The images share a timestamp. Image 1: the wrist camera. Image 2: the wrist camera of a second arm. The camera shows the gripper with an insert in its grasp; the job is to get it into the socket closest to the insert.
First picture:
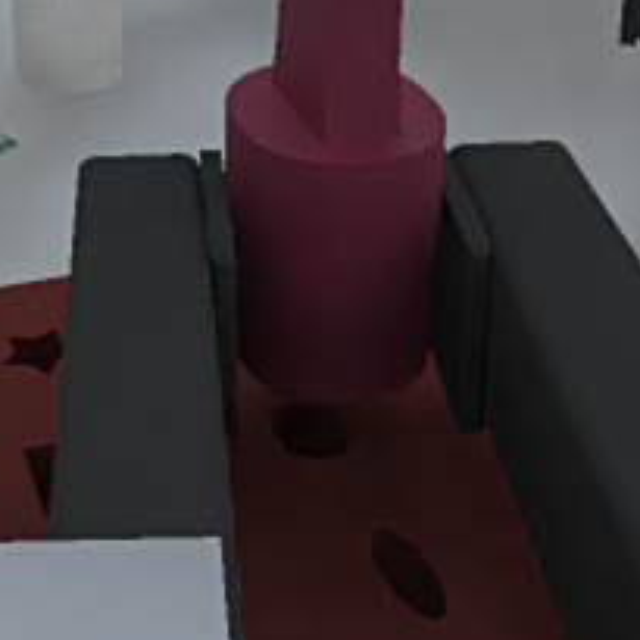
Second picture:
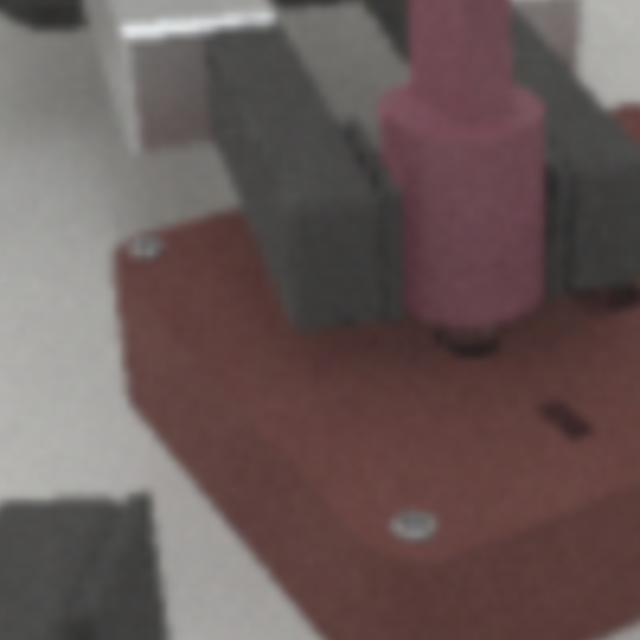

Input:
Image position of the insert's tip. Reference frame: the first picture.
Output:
(322, 388)
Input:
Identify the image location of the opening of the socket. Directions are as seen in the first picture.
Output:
(311, 426)
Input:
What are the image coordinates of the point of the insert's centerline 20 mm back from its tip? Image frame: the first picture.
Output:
(330, 201)
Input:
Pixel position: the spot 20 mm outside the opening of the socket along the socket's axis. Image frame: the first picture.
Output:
(312, 232)
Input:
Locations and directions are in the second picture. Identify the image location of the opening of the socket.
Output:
(468, 337)
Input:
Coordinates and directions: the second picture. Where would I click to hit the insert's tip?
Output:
(464, 329)
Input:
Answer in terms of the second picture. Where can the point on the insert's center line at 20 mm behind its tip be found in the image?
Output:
(462, 179)
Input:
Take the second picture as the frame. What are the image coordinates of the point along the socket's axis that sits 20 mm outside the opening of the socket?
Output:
(472, 194)
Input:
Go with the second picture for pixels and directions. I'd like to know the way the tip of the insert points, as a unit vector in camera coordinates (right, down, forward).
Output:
[0.02, 0.86, 0.52]
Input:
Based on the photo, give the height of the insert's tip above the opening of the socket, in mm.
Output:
2.6
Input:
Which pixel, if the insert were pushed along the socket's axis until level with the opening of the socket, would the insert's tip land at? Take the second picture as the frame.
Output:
(464, 348)
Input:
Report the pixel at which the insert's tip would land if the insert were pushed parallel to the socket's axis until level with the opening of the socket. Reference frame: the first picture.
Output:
(322, 412)
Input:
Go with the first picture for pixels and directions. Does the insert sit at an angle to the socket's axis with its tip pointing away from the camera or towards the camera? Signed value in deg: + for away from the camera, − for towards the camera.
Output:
3
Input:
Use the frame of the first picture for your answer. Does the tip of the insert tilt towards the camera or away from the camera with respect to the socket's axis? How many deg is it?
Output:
3 degrees away
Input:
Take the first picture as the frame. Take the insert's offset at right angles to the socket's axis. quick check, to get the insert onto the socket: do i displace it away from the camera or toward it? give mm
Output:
toward the camera, 2.2 mm
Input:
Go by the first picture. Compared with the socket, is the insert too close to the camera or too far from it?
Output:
Too far
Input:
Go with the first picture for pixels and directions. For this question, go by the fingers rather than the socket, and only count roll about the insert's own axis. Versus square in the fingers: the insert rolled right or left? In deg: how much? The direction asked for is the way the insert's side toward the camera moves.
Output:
15 degrees right
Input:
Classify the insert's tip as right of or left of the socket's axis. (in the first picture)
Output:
Right
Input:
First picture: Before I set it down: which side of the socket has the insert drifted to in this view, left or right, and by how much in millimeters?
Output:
Right, 1.0 millimeters
